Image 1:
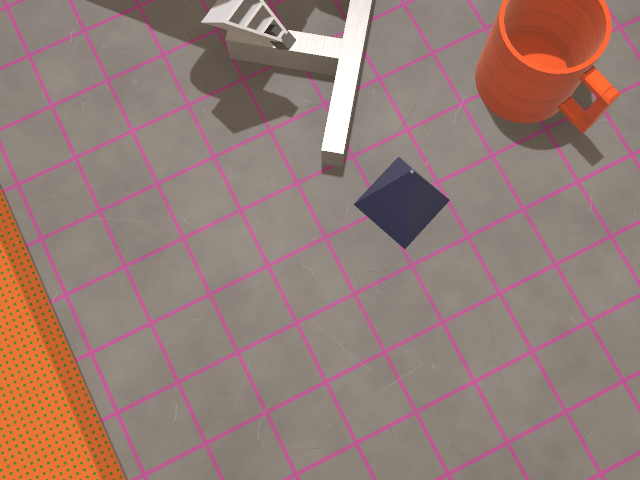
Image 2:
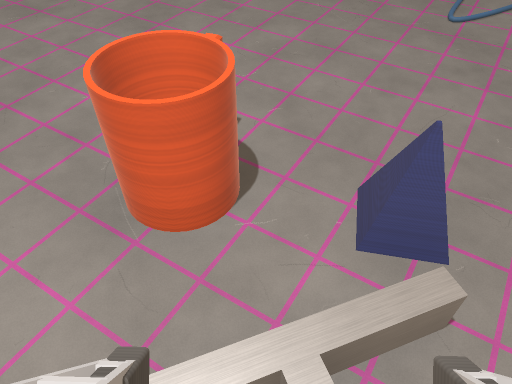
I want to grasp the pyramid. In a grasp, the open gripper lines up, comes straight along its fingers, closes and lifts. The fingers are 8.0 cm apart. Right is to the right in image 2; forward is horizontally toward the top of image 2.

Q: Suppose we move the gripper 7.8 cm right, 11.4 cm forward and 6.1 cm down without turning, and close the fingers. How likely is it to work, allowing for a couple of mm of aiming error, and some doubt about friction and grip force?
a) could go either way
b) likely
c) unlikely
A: b

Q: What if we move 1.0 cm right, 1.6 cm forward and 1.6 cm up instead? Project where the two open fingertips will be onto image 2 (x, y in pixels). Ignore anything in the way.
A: (184, 297) and (468, 304)
